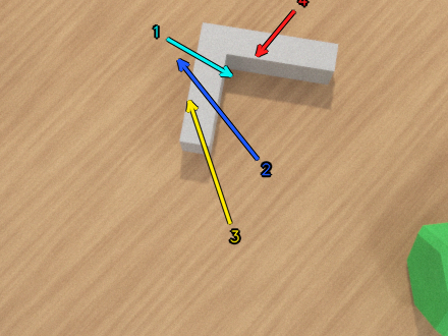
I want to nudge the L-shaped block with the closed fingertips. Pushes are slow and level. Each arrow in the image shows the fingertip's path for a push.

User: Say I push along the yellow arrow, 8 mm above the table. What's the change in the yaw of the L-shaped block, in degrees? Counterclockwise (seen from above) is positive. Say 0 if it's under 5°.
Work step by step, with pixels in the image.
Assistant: The push goes from [229, 222] to [189, 101].
In the image, it goes mostly up.
The center of mass is at [241, 74].
The push's line passes left of the center of mass.
Pushing up, left of the center of mass, turns it clockwise.
Answer: -23
